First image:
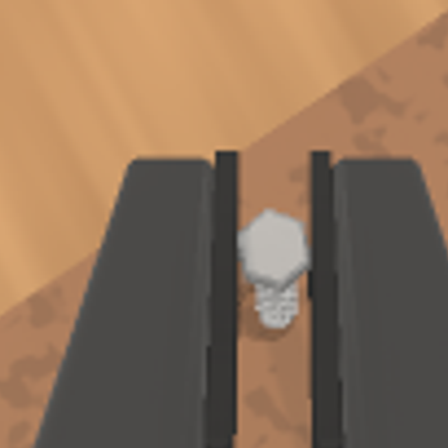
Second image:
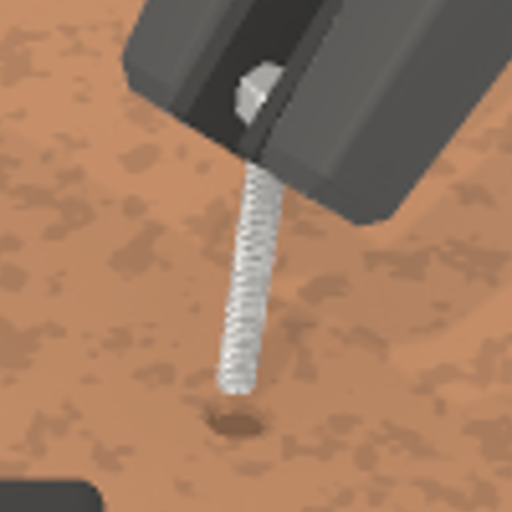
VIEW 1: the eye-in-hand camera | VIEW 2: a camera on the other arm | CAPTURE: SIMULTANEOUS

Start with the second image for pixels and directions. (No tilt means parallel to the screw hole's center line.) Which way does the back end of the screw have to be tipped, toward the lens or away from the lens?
Toward the lens
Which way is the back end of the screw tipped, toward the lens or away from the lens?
Away from the lens
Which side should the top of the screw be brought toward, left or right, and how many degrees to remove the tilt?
Left, 4°
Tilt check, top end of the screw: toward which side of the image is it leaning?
Right
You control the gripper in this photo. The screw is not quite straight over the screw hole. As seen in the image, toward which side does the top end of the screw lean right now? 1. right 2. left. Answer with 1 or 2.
1
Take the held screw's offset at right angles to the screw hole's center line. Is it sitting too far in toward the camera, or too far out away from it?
Too far out away from it
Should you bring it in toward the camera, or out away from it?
In toward the camera
